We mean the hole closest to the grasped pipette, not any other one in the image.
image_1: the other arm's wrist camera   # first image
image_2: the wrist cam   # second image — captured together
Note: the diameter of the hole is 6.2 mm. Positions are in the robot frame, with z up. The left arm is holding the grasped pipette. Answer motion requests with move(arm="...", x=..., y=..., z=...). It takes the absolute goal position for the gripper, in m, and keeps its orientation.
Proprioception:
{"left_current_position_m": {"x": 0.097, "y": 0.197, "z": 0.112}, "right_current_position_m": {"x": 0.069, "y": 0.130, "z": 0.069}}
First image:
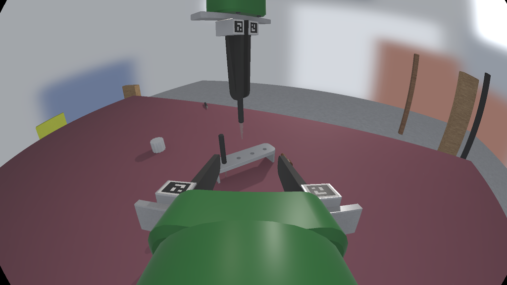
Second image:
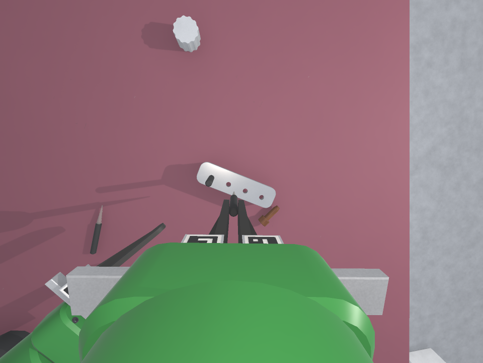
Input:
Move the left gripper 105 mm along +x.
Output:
move(arm="left", x=0.202, y=0.197, z=0.112)
